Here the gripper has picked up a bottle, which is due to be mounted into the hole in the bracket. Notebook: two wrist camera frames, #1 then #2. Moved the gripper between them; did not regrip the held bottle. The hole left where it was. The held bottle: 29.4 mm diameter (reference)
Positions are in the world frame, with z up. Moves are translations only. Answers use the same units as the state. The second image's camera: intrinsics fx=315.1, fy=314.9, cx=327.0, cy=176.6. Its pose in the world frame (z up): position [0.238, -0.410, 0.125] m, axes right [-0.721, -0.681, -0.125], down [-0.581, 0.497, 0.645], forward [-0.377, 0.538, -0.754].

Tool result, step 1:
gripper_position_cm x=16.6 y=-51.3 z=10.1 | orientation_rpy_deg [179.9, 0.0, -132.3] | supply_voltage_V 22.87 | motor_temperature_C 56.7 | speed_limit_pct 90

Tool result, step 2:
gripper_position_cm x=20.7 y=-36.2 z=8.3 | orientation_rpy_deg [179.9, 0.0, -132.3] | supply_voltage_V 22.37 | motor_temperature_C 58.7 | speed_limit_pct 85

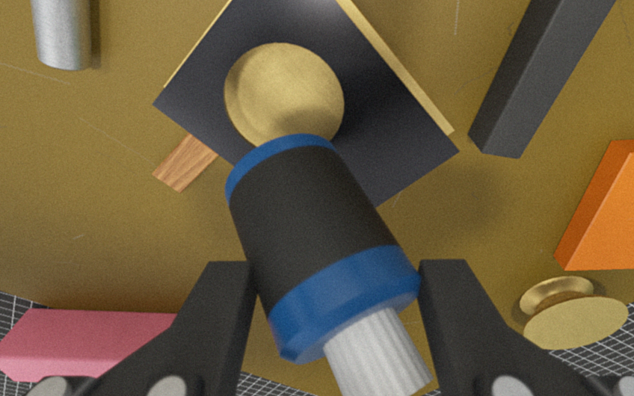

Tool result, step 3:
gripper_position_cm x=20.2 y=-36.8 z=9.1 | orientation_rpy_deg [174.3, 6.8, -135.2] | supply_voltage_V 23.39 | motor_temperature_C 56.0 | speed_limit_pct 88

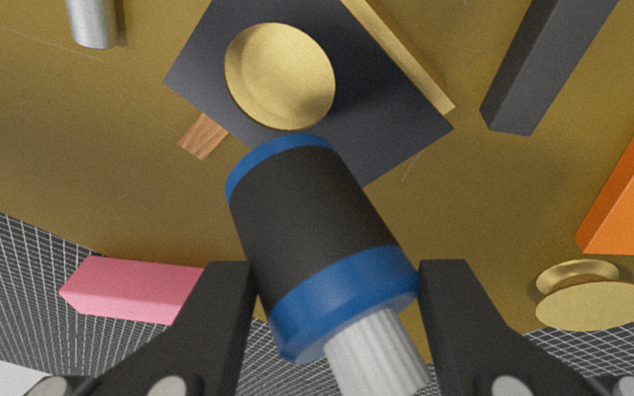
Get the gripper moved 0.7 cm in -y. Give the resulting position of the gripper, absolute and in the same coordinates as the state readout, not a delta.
x=20.2 y=-37.5 z=9.1
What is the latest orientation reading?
[174.3, 6.8, -135.2]
